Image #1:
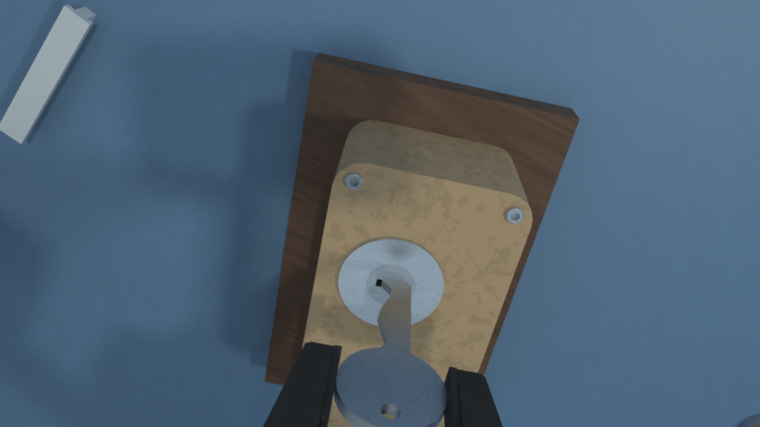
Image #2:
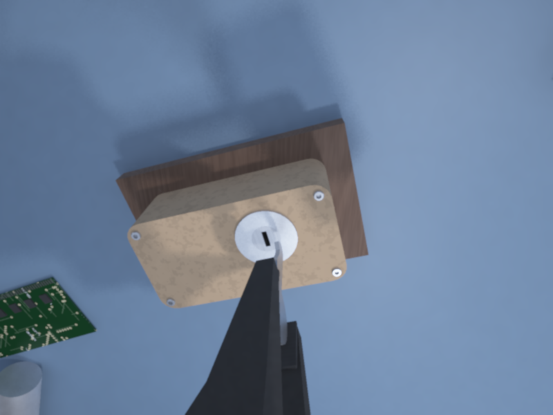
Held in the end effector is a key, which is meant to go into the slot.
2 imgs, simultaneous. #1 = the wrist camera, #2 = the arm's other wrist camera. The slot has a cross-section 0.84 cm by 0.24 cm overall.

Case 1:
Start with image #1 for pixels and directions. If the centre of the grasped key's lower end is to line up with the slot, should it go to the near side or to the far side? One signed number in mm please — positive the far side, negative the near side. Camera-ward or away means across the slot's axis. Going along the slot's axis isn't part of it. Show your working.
Image #1: leading end at [396, 279], slot at [390, 285]
Image #2: leading end at [278, 244], slot at [266, 238]
Let g be the gap along the axis, d the offset away from image #1's camera, and s the offset to the right in image #1
s ≈ 1.3 mm
In image #1 it looks -1.5 mm out along the axis: 0.56 g + 0.83 d - 0.01 s = -1.5
In image #2 it looks 6.1 mm across the axis (right is positive): -0.85 d + 0.52 s = 6.1
Solving: g = 6.8 mm, d = -6.4 mm
Final answer: 6.4
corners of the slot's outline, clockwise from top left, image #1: [377, 278], [406, 284], [404, 291], [375, 285]
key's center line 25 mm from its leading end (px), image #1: [392, 340]
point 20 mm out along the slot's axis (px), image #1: [387, 330]
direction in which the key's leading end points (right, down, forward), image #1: [0.04, -0.45, 0.89]
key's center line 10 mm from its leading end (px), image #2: [278, 257]
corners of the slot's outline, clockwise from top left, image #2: [261, 232], [266, 231], [270, 245], [266, 246]
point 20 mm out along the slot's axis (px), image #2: [262, 264]
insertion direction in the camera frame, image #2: [0.05, -0.46, 0.89]
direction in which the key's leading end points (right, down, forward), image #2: [0.04, -0.46, 0.89]
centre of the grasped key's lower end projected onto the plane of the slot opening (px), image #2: [279, 236]
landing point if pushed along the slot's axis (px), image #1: [396, 266]
